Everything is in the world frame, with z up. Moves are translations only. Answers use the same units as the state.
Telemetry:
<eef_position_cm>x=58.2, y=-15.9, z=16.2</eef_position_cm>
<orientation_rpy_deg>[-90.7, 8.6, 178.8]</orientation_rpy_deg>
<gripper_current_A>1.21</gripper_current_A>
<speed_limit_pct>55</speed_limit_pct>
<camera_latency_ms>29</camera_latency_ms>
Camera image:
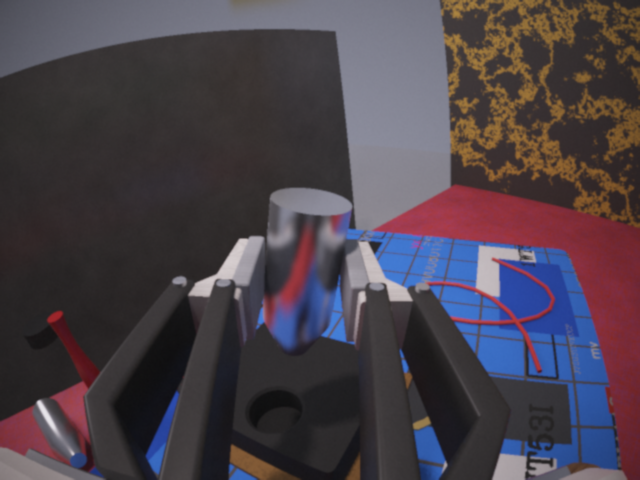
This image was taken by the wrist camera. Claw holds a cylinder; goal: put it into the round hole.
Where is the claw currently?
x=58.2, y=-15.9, z=16.2
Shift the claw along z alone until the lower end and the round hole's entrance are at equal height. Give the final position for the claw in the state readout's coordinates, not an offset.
x=58.2, y=-15.9, z=10.3
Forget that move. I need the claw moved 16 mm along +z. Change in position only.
x=0.0, y=0.0, z=1.6
